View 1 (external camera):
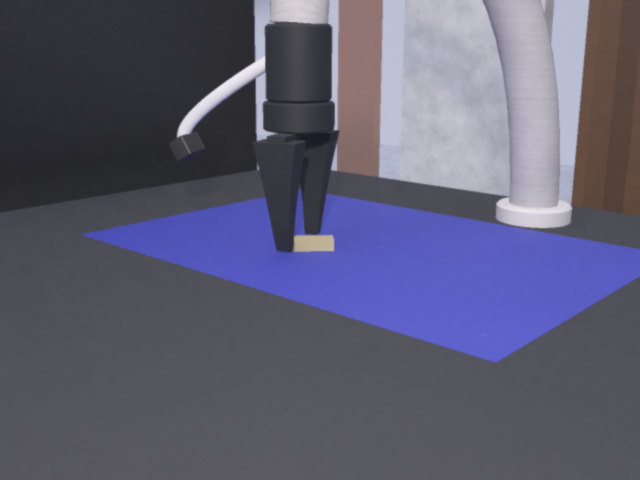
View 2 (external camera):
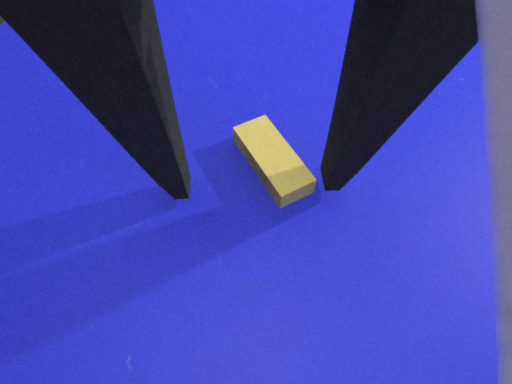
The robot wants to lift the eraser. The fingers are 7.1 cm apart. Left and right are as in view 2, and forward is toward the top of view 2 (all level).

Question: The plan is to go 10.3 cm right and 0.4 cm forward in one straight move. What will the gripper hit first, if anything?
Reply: The eraser
